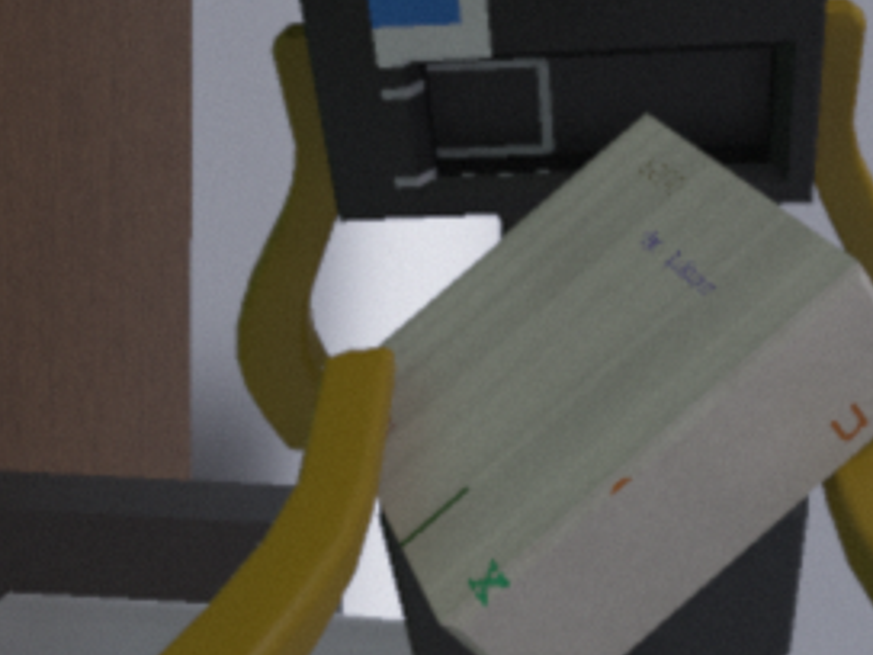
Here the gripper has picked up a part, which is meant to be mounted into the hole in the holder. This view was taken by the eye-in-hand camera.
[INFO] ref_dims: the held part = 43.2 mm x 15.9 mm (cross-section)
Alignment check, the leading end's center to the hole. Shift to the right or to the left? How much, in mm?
Right, 8.5 mm

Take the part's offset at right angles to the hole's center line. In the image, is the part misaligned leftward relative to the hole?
Yes

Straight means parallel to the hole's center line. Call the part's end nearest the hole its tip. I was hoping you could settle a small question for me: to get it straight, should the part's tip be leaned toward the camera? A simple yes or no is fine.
Yes

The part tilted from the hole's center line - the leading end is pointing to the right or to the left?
Left

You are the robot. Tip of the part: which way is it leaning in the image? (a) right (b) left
b

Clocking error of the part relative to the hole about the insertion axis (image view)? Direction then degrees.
CCW 30 deg

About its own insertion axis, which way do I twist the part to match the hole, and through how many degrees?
Clockwise, through 30 degrees.

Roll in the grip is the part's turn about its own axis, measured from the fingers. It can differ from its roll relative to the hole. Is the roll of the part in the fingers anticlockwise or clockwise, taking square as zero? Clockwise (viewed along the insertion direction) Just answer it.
Anticlockwise

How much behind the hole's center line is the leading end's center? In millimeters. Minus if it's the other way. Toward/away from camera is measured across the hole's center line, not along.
0.3

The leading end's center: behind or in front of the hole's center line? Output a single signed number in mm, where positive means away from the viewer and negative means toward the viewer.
0.3
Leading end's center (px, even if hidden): (525, 297)
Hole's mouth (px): (600, 122)
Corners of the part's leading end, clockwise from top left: (333, 386), (640, 122), (705, 214), (415, 465)
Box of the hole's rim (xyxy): [419, 55, 778, 185]
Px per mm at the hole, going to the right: 8.0
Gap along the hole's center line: 35.4 mm
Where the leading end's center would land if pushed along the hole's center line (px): (532, 124)
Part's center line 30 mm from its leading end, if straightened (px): (516, 508)
